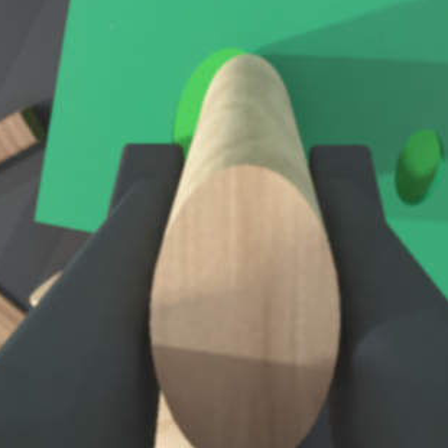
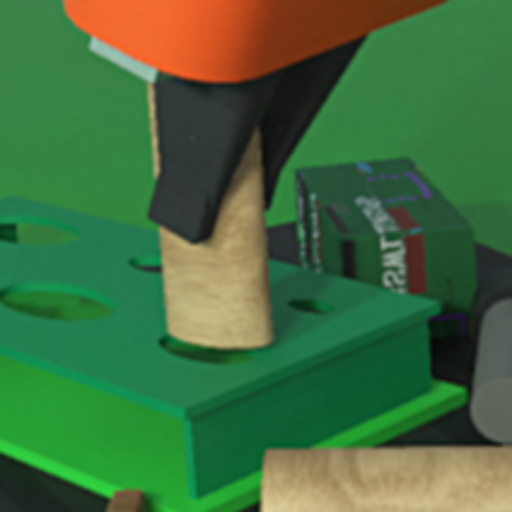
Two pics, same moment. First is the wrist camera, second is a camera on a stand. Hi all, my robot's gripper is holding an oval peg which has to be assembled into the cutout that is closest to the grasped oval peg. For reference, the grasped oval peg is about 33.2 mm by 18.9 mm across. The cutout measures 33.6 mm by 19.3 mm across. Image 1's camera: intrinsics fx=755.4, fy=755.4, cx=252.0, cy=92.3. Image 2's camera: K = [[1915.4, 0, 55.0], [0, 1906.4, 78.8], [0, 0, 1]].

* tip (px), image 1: (246, 135)
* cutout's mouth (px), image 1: (220, 128)
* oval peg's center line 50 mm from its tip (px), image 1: (246, 223)
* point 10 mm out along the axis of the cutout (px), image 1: (218, 140)
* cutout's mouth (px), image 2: (206, 347)
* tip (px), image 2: (219, 333)
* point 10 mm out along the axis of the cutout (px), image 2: (204, 313)
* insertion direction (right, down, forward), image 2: [0.09, 0.97, 0.21]
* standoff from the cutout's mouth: 2 mm
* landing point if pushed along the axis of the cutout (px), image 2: (220, 341)
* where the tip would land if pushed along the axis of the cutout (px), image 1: (246, 132)
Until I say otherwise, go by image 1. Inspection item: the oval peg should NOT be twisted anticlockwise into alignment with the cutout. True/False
True
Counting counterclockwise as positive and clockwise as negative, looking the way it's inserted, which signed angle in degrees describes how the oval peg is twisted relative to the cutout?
11°
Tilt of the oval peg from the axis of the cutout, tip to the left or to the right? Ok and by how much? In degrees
0 degrees
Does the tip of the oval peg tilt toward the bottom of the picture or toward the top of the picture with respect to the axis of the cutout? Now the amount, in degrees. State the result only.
0 degrees
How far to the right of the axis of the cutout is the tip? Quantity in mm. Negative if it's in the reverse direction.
+5
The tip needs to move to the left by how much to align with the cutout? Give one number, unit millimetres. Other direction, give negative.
+5
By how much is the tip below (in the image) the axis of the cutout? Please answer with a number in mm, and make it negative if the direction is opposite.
+1
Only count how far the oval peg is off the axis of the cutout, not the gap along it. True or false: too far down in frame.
True
